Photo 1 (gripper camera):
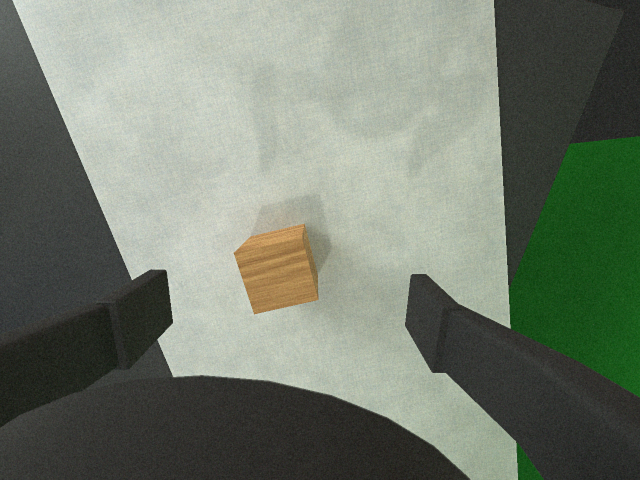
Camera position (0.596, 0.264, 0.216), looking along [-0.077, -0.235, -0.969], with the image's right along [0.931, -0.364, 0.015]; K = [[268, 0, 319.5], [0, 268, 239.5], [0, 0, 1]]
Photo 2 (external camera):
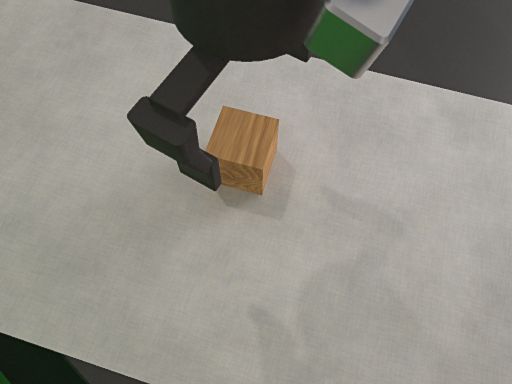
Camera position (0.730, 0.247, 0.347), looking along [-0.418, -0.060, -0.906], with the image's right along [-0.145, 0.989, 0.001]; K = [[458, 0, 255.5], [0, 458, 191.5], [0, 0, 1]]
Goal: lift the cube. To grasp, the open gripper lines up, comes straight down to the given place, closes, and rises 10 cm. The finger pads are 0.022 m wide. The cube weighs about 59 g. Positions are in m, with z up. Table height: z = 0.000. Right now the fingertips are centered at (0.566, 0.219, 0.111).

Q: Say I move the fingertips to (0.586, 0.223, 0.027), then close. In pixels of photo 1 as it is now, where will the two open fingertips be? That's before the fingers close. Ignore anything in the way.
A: (253, 230) and (393, 233)

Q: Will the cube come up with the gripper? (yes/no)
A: no

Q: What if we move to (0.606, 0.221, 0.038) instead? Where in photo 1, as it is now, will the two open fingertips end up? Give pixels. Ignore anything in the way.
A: (278, 226) and (426, 229)

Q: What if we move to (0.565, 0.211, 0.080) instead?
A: (207, 285) and (392, 288)

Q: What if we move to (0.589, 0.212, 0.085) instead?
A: (243, 271) and (436, 274)

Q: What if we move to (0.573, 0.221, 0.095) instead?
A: (200, 273) and (409, 276)
